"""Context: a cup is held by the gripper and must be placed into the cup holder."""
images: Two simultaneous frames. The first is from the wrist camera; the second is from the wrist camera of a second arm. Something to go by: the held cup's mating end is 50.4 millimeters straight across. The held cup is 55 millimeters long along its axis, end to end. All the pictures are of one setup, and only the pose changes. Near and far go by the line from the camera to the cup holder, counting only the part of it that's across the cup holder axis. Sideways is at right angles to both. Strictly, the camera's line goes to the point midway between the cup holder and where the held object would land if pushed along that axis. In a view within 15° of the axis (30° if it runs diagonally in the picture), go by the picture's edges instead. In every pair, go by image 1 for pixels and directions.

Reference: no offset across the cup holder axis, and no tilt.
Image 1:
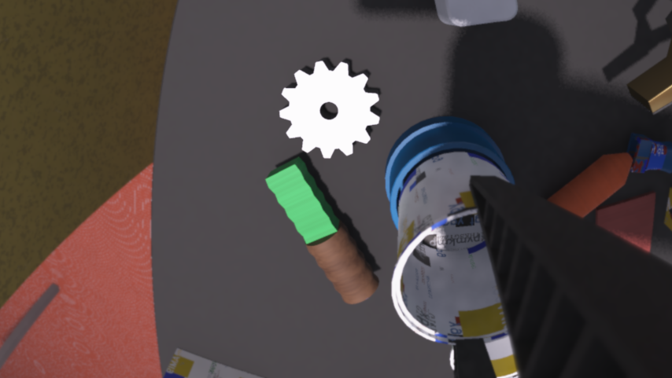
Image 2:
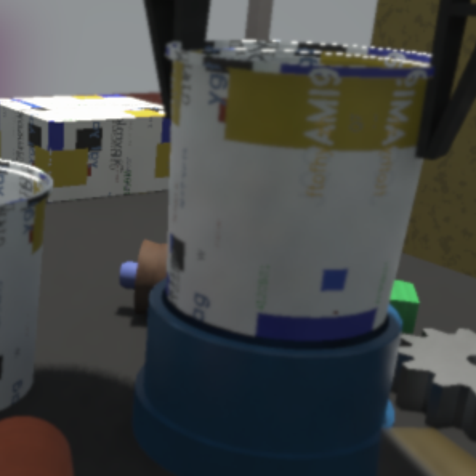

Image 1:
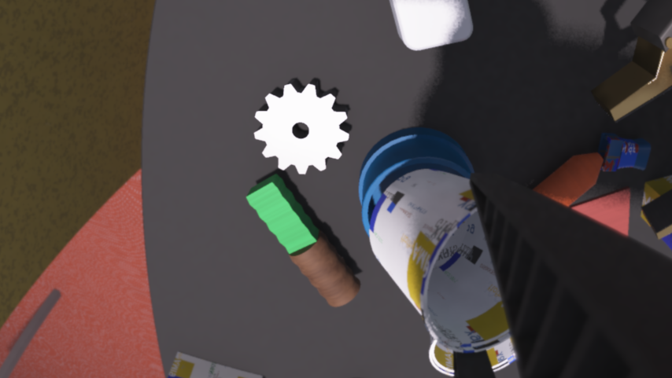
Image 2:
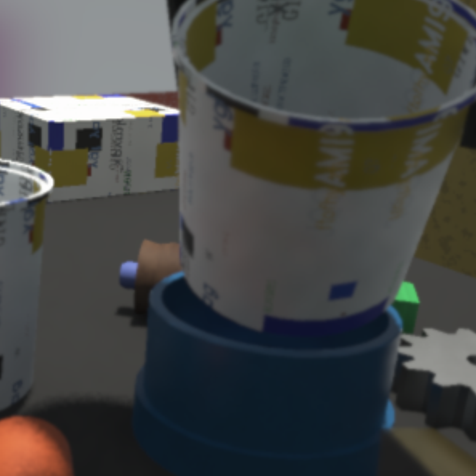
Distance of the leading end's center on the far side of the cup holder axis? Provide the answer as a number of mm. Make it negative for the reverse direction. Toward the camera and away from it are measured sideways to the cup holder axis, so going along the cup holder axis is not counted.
-2.0
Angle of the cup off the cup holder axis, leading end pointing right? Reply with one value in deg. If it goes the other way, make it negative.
-23
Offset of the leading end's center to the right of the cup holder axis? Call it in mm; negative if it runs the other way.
-1.3
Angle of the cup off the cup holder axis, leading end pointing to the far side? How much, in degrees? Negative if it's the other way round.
+8
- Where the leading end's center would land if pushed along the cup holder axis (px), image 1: (419, 210)
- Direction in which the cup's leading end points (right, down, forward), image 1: [-0.39, -0.31, 0.87]
